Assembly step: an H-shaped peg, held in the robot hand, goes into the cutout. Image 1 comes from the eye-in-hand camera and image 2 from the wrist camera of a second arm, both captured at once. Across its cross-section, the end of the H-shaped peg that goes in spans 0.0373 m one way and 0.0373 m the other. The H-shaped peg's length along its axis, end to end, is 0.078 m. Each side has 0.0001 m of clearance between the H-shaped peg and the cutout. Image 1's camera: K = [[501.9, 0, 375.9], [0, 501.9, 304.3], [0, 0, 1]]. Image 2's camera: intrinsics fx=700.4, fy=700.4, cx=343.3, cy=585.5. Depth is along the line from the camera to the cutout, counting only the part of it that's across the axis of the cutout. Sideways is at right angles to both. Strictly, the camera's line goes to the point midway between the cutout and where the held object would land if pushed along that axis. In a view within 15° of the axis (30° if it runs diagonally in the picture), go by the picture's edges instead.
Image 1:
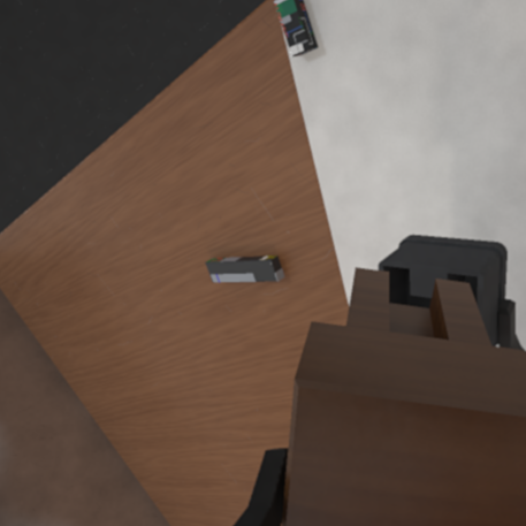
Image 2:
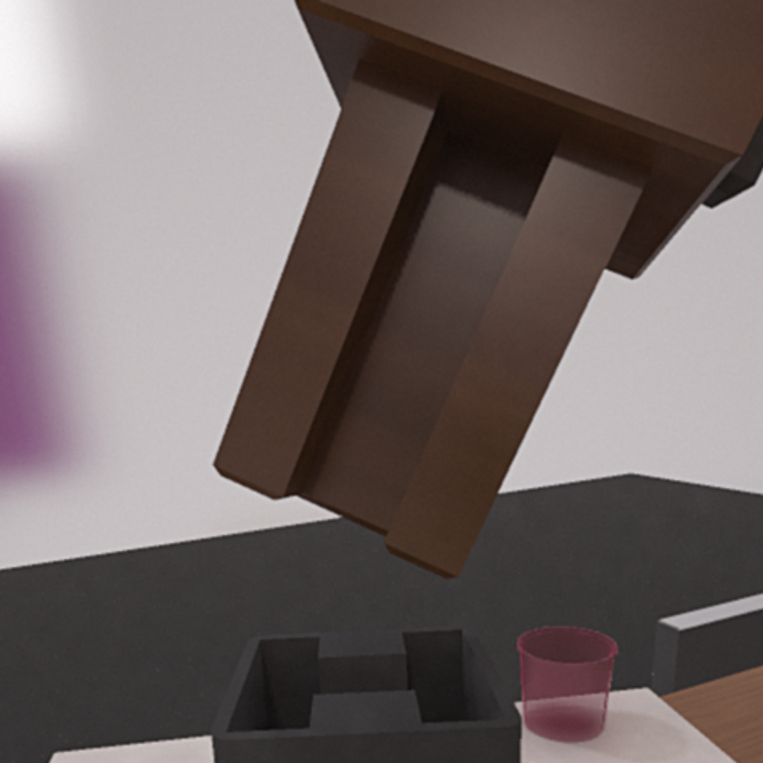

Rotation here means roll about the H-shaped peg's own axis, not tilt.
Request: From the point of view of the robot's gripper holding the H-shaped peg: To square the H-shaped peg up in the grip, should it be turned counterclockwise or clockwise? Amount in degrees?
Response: 12° counterclockwise

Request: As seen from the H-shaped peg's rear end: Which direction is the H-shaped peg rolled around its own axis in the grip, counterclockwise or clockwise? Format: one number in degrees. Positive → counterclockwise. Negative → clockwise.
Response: -12

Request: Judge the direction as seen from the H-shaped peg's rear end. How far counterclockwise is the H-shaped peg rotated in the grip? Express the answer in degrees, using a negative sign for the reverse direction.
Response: -12
